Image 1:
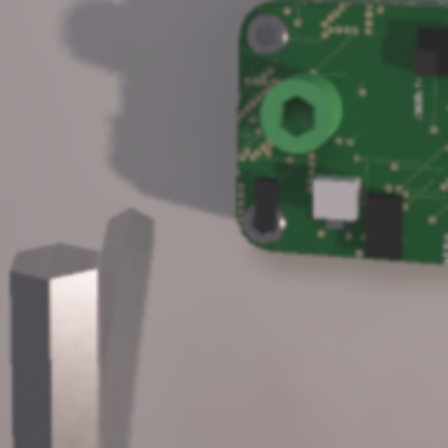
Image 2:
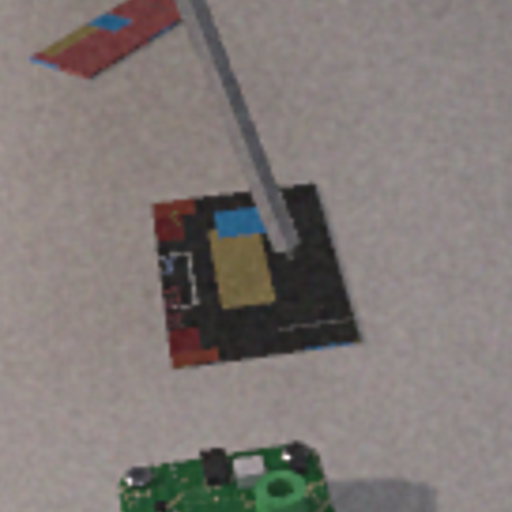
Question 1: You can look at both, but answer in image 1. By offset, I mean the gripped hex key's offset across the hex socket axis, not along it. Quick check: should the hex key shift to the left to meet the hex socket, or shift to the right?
It should shift to the right.

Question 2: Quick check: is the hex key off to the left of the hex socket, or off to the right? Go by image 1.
It's off to the left.

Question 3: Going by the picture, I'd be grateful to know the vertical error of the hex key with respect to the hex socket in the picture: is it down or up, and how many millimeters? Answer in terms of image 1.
Down, 4 mm

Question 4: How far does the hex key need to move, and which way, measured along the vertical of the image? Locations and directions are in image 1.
4 mm toward the top

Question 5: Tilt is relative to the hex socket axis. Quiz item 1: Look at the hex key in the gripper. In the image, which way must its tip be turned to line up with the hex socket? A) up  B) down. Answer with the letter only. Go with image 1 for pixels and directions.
B

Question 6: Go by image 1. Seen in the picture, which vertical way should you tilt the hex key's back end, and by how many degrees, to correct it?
Up, 7°

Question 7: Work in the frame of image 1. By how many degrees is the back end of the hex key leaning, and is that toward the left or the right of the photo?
15°, toward the right.

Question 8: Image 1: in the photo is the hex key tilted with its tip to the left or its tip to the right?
left
